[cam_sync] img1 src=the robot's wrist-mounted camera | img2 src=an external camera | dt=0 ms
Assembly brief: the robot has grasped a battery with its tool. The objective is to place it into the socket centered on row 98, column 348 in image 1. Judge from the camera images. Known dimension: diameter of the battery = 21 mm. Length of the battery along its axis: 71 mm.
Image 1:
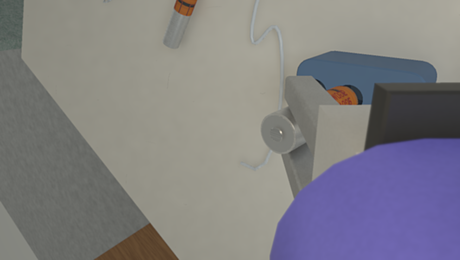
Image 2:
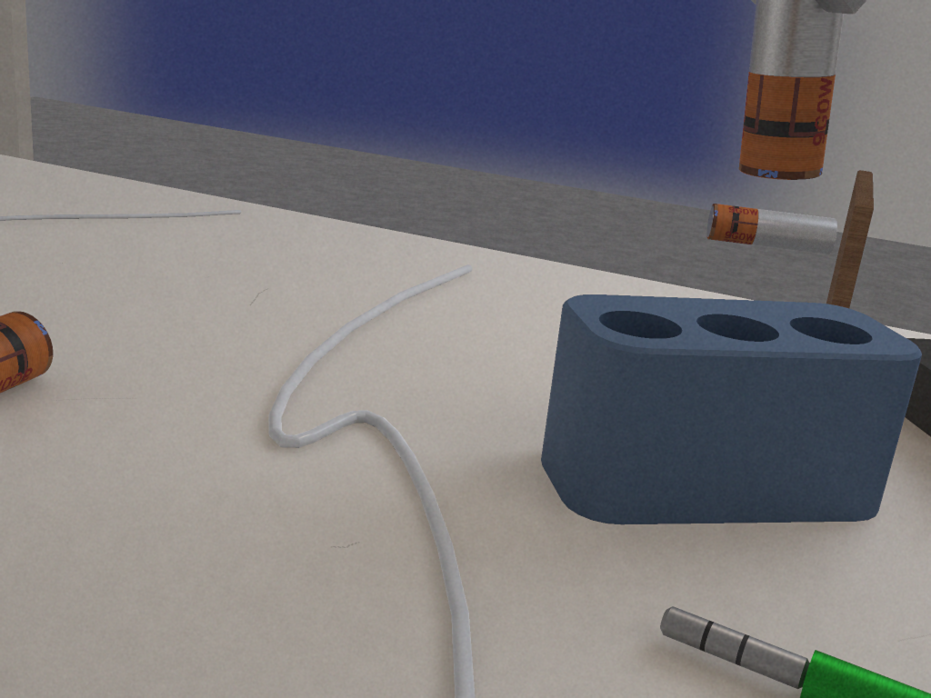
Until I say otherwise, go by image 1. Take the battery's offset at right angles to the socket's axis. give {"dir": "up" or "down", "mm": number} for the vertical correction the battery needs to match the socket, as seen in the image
{"dir": "down", "mm": 9.4}
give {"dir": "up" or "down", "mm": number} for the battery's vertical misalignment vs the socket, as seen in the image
{"dir": "up", "mm": 9.4}
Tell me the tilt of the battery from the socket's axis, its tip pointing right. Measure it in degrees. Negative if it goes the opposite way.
6
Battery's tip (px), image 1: [341, 101]
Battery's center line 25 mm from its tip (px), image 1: [322, 111]
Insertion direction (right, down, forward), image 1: [0.60, -0.30, 0.74]
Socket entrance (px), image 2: [737, 327]
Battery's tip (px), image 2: [779, 172]
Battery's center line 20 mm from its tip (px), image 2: [789, 94]
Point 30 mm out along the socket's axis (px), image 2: [760, 216]
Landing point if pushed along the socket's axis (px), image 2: [749, 316]
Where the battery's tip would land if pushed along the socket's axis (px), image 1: [361, 88]
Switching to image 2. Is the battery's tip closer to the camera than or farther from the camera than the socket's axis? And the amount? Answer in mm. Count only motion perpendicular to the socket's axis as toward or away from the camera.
12.3 mm farther
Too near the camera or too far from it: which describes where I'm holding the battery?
Too far from it.
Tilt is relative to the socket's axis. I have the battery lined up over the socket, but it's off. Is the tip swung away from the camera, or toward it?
Away from the camera.
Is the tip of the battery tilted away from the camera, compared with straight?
Yes
